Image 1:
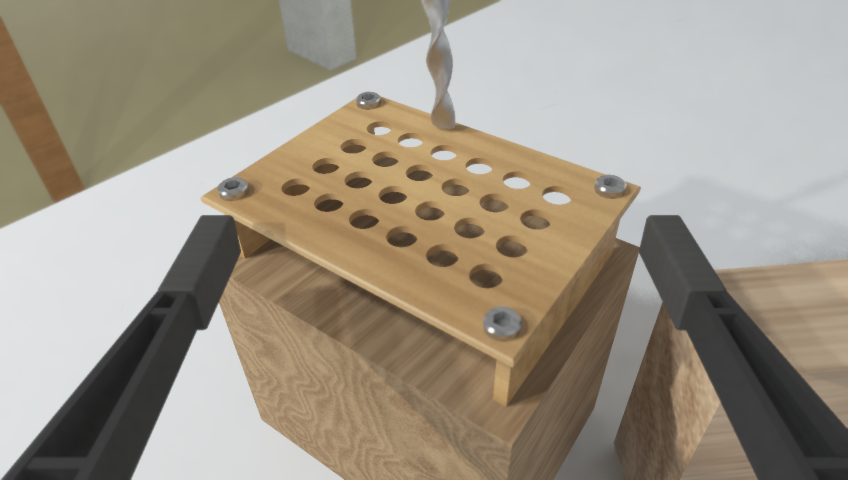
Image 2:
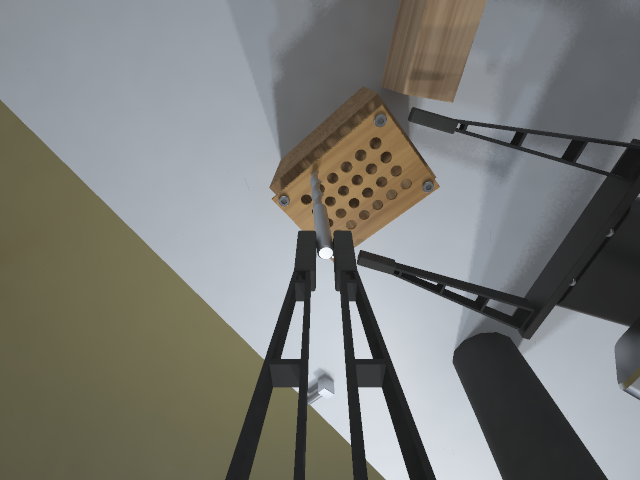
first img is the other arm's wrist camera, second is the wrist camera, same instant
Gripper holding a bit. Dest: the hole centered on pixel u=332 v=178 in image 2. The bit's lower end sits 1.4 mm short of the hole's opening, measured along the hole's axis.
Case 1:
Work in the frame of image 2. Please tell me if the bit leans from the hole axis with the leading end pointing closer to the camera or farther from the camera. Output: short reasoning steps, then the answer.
If it were straight, the bit would be seen about 17° from end-on
It's seen about 21° from end-on
Its tail end leans 21 - 17 = 4° farther from the camera, so its leading end points closer to the camera
So: closer
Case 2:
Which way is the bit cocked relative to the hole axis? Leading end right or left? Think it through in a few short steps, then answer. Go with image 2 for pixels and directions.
Leading end at x=314, y=174
50 mm back along its center line: x=320, y=215
If it were straight, that would be at x=313, y=208
The difference has a component of 6.9 px right
At about 2.24 px/mm, that's 6.9 / 2.24 = 3.1 mm
Its tail end leans asin(3.1 / 50) = 4° that way, so its leading end points left
So: left
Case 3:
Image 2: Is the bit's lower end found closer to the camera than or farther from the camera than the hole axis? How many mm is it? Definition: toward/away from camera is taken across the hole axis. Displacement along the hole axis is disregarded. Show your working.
Image 2: leading end at x=314, y=174, hole at x=332, y=178
Image 1: leading end at x=443, y=124, hole at x=444, y=152
Let g be the gap along the axis, d the offset away from image 2's camera, and s the offset to the right in image 2
s ≈ -10.3 mm
In image 2 it looks -3.4 mm out along the axis: 0.3 g + 0.95 d + 0.08 s = -3.4
In image 1 it looks 7.1 mm out along the axis: 0.83 g - 0.17 d - 0.53 s = 7.1
Solving: g = 1.3 mm, d = -3.1 mm
So: closer, 3.1 mm
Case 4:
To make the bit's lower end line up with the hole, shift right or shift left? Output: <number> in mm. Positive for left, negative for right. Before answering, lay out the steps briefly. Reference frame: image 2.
Leading end at x=314, y=174, hole at x=332, y=178
Gap along the axis ≈ 1.4 mm
Pushed straight in, it lands at x=315, y=173
Its miss has a component of 17.5 px left
Scale that way ≈ 1.71 px/mm
Offset = 17.5 / 1.71 = 10.2 mm
So: -10.2
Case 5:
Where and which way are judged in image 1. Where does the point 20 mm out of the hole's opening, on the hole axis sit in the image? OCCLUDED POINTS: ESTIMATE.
x=443, y=78
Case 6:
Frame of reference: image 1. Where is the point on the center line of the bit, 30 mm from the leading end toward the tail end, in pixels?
x=436, y=15
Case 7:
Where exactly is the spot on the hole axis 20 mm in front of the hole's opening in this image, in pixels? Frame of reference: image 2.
x=333, y=189
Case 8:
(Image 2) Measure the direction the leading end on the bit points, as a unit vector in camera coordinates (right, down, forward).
[-0.06, -0.54, 0.84]
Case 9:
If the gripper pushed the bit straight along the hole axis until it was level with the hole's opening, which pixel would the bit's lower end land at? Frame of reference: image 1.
x=443, y=129
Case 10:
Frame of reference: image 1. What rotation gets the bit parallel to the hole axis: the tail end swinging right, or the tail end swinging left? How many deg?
right, 3 deg
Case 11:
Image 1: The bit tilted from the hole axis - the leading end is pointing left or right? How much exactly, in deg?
right, 3 deg
